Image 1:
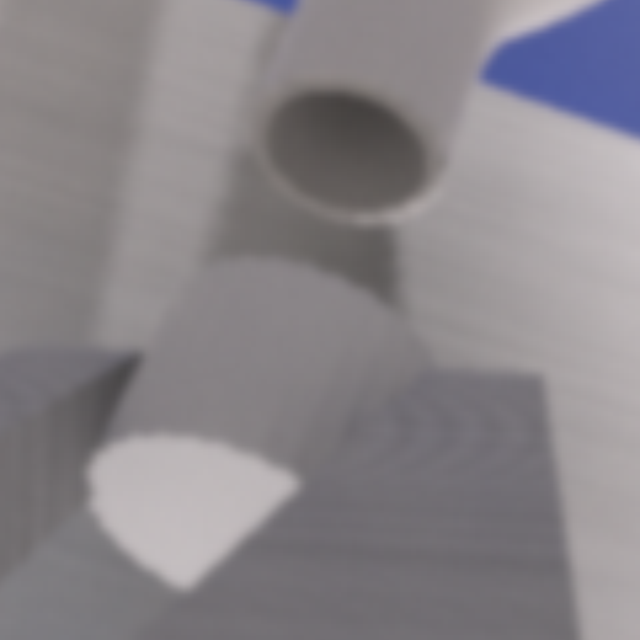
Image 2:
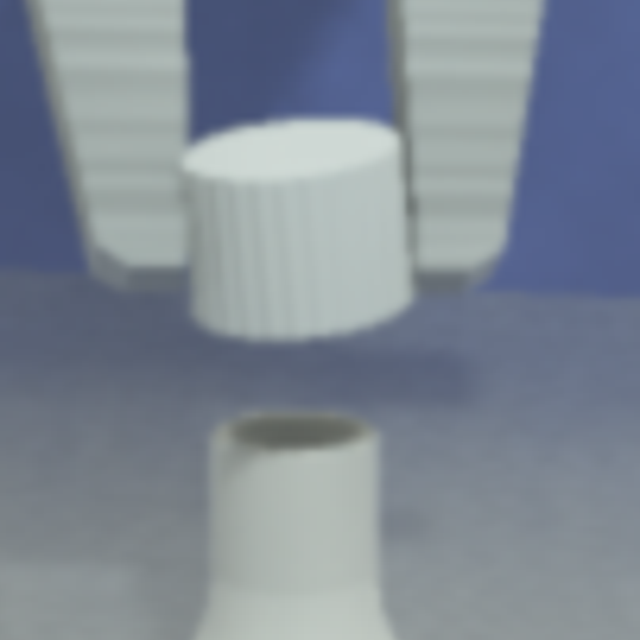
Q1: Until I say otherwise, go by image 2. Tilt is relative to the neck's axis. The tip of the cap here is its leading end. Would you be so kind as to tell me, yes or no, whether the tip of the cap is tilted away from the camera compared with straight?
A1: Yes
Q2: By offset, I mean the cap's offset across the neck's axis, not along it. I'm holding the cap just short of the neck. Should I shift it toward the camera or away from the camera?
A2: I should shift it away from the camera.
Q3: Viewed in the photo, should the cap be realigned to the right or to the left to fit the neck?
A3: Left
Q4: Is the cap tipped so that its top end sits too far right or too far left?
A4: left
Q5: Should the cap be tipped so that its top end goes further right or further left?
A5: right
